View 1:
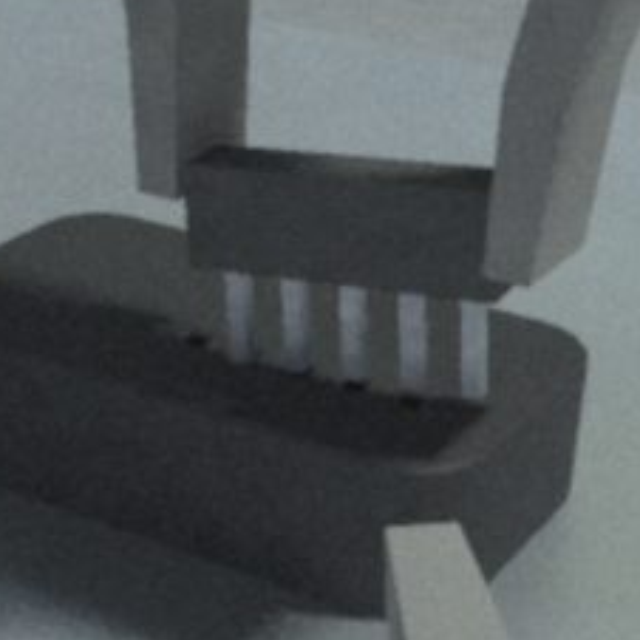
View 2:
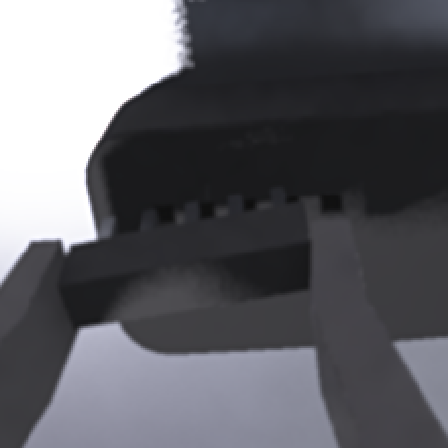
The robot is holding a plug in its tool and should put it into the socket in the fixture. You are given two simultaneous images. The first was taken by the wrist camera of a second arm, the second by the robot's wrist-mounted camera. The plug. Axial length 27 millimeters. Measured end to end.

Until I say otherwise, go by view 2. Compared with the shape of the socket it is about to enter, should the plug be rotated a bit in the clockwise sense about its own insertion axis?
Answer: Yes
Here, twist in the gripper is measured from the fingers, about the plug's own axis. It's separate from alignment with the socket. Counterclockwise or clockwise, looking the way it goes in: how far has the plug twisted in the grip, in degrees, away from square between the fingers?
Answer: counterclockwise, 4 degrees
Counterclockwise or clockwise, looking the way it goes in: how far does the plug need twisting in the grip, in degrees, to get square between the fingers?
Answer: clockwise, 4 degrees
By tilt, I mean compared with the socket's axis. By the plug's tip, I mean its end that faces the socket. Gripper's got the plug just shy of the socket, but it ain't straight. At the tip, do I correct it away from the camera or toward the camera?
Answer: Toward
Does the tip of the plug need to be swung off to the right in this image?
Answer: Yes.
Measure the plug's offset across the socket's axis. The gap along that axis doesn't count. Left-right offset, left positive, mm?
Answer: 9.9 mm
